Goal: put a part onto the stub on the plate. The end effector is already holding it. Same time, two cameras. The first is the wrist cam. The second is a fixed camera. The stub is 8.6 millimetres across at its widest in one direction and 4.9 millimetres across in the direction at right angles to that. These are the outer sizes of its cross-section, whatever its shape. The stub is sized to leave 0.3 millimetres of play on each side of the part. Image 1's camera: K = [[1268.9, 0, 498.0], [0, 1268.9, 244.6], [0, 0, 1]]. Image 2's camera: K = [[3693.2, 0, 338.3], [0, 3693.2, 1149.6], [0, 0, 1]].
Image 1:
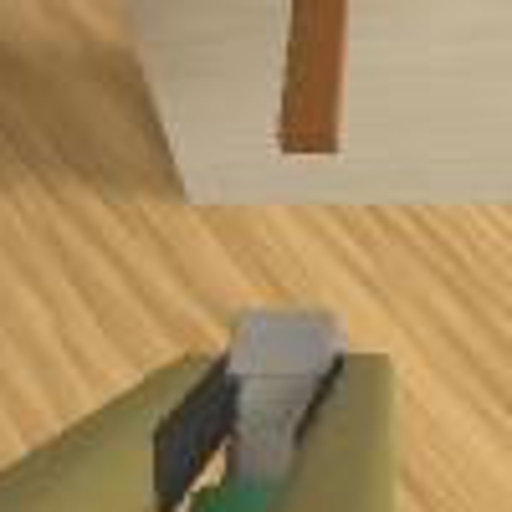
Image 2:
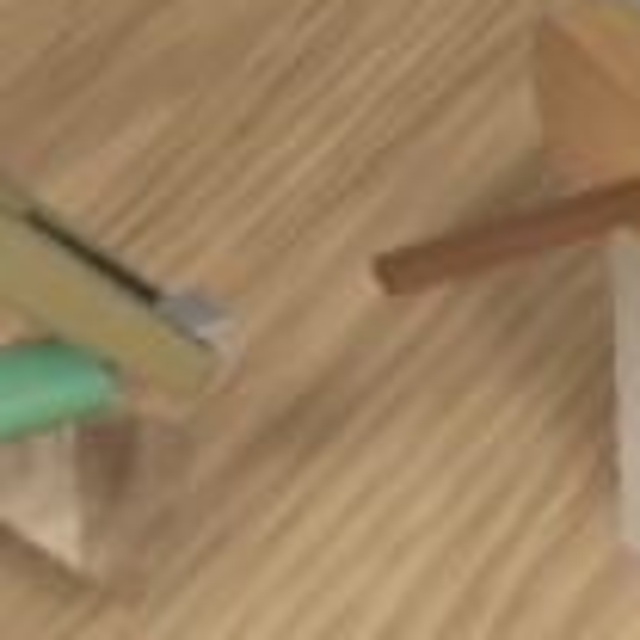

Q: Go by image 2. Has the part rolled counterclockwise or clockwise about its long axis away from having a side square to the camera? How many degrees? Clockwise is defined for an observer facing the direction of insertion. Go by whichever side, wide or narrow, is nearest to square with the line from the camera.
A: Unclear from this view: somewhere between 53° clockwise and 16° clockwise. I'd look again from closer, or from another side.

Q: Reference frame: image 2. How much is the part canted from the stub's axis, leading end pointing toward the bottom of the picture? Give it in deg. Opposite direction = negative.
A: 0

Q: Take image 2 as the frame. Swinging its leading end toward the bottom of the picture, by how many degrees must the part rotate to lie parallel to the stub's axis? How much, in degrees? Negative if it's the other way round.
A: 0
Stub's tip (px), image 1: (307, 143)
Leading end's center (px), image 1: (289, 328)
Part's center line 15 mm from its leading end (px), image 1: (280, 427)
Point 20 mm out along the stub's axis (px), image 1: (297, 252)
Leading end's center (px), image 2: (219, 327)
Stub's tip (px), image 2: (382, 277)
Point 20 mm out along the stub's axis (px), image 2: (283, 307)
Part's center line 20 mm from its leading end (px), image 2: (116, 358)
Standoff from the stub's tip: 33 mm
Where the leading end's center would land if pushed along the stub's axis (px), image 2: (382, 277)
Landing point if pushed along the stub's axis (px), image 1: (307, 143)
